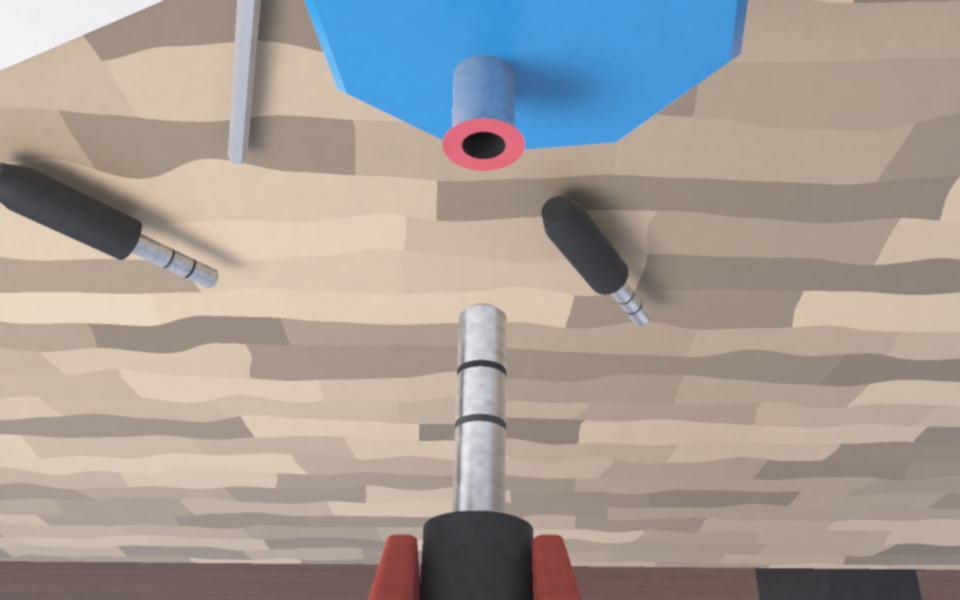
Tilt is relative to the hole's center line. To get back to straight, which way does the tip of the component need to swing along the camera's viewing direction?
Toward the camera
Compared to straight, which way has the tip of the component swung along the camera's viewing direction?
Away from the camera
